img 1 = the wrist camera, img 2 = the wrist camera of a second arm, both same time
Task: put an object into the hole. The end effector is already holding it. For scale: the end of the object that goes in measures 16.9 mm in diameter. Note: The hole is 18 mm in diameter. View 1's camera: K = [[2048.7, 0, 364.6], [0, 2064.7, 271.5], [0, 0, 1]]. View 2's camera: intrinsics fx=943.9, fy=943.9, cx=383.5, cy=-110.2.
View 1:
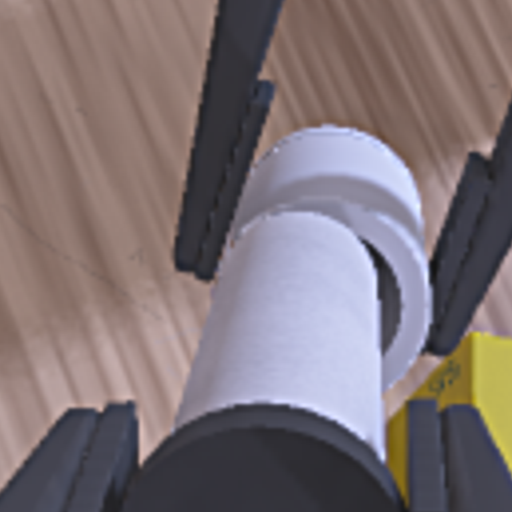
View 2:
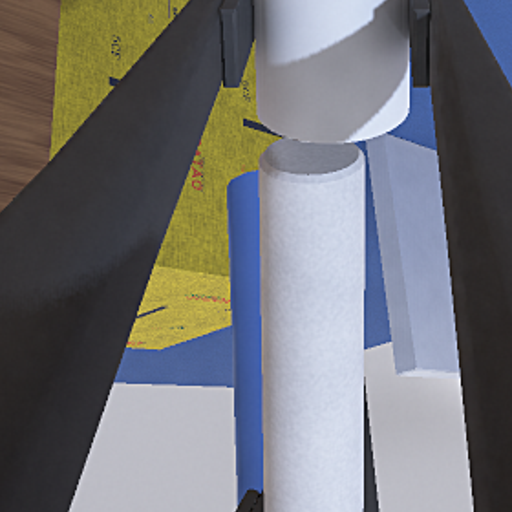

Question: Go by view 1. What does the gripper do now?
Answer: Shift the object 2.3 mm to the right and 3.7 mm toward the bottom of the picture. Then guide it straight in.
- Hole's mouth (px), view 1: (321,306)
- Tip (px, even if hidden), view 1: (298,287)
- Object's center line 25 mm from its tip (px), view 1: (291,343)
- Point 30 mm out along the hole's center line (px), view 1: (314,386)
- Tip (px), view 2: (311,153)
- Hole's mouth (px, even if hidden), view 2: (333,109)
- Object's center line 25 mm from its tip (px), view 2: (312,296)
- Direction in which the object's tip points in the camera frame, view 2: [0.01, -0.99, -0.16]
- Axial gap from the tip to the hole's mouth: 6.1 mm
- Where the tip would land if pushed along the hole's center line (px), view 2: (311,117)
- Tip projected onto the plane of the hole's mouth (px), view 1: (300,273)
